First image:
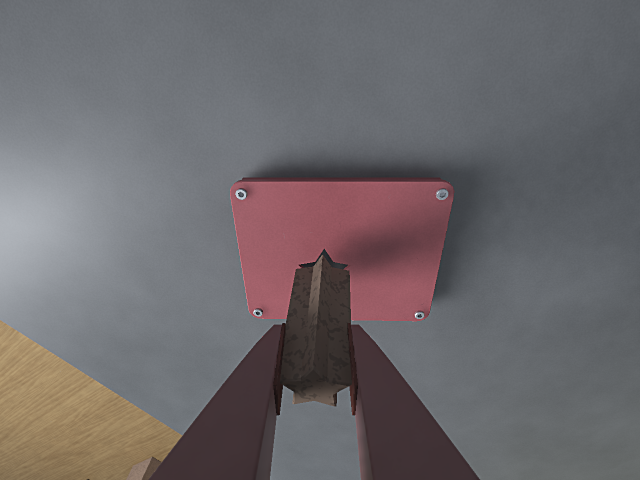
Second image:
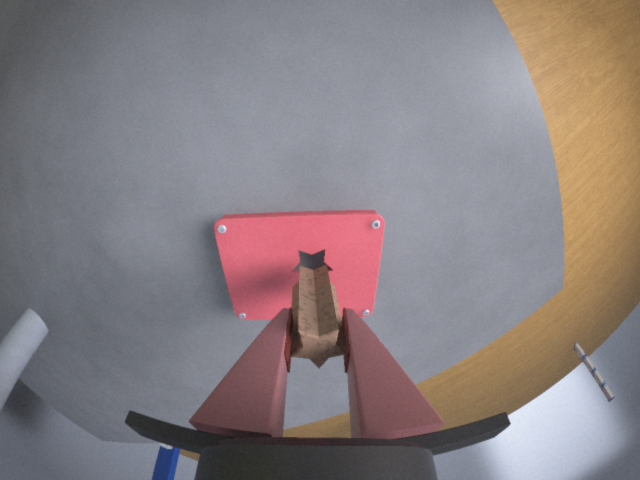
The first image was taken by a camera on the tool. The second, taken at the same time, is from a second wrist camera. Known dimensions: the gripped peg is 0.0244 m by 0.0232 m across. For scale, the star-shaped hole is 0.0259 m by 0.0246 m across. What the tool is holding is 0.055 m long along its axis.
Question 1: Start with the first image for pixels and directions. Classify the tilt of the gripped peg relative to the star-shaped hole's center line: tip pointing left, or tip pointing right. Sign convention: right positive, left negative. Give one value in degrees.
+1
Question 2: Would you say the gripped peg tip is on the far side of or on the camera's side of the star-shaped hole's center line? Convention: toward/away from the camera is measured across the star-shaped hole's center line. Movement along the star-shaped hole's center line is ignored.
camera's side
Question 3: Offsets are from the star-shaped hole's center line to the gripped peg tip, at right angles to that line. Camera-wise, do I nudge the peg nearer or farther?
farther
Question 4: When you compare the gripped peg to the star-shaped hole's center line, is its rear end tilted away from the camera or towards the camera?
away
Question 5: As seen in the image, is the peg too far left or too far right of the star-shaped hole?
Too far left
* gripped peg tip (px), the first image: [322, 275]
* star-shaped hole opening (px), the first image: [324, 272]
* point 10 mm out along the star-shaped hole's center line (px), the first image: [323, 284]
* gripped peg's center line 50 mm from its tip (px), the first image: [314, 376]
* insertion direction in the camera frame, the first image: [0.04, -0.48, 0.88]
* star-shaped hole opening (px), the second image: [312, 265]
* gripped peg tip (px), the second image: [313, 280]
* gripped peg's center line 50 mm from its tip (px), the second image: [318, 342]
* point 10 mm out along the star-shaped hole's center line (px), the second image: [312, 275]
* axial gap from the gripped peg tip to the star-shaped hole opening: 9.0 mm
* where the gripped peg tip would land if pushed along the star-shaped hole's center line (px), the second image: [313, 271]
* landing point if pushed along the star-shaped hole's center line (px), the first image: [323, 264]
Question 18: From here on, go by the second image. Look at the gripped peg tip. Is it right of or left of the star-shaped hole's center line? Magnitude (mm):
right, 0.6 mm
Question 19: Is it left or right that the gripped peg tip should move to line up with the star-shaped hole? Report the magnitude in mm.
left, 0.6 mm
